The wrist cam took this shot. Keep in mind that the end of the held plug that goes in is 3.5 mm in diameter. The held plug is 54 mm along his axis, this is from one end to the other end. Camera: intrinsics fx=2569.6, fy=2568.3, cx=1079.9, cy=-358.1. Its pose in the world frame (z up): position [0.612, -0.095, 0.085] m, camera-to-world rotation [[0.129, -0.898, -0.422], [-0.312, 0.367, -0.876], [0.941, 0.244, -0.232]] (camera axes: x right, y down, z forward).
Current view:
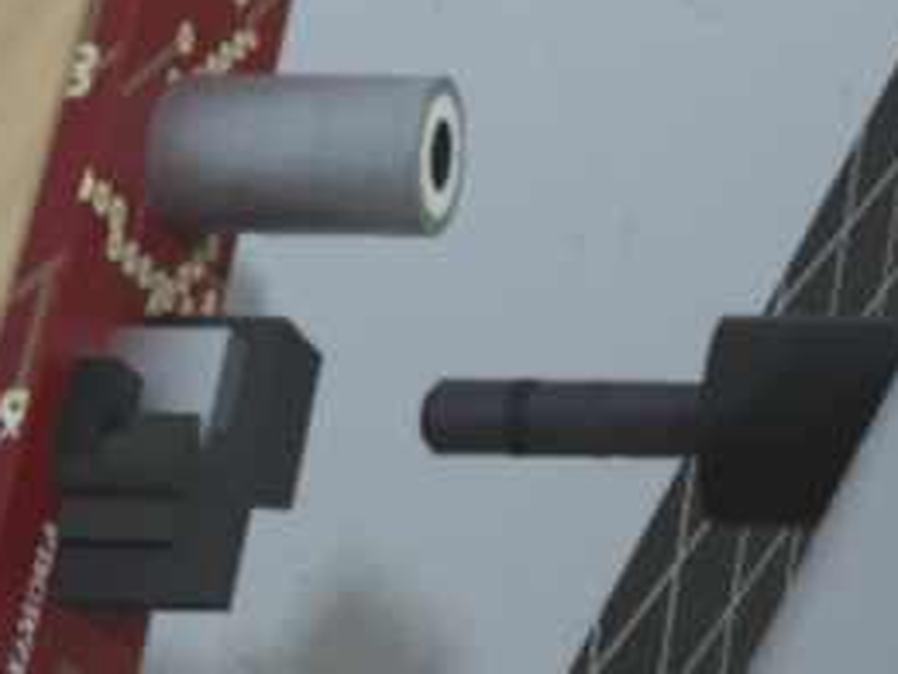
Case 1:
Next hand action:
Shift the held plug 13.0 mm toward the top of the picture and 19.7 mm further from the camera. Then slide it straight in.
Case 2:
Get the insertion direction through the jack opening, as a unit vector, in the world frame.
[-0.16, 0.25, -0.95]
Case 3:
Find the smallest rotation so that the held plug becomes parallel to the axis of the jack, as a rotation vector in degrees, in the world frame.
[0, -1, 0]
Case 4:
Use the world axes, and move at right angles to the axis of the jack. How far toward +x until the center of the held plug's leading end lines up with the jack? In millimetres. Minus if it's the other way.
-2.2
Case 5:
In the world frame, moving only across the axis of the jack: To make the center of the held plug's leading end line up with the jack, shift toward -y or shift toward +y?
-y
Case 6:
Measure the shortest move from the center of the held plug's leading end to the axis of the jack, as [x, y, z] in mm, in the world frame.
[-2.2, -22.8, -5.6]
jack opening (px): (440, 155)
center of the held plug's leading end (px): (428, 416)
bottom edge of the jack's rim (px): (437, 193)
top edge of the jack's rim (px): (443, 118)
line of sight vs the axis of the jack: 72 deg
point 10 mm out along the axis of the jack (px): (616, 157)
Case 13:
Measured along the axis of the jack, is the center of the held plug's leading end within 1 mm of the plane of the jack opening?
no
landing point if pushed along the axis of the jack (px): (290, 413)
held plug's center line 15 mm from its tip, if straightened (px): (743, 422)
